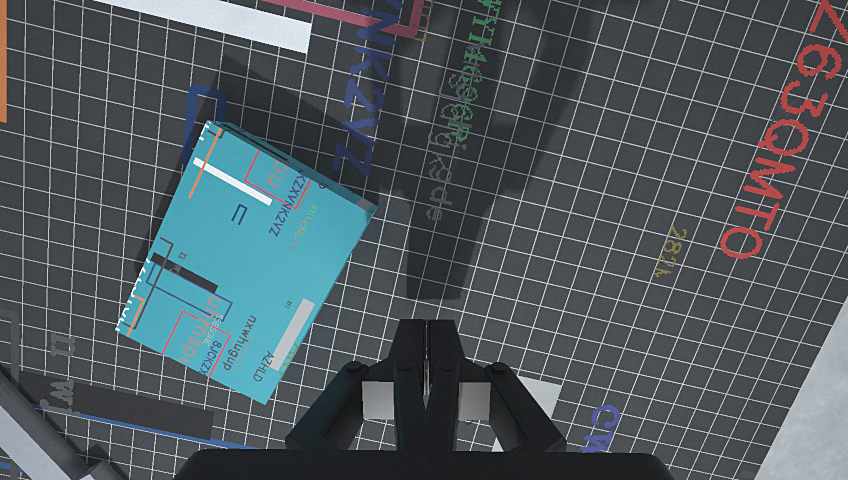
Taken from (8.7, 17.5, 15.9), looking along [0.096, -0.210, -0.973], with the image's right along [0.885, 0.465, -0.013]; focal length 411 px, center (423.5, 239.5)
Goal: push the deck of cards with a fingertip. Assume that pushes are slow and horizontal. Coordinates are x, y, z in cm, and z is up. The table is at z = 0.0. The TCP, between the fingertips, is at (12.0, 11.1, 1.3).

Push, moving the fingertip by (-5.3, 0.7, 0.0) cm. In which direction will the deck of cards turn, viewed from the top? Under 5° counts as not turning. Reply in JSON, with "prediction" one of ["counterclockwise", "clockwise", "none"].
{"prediction": "counterclockwise"}
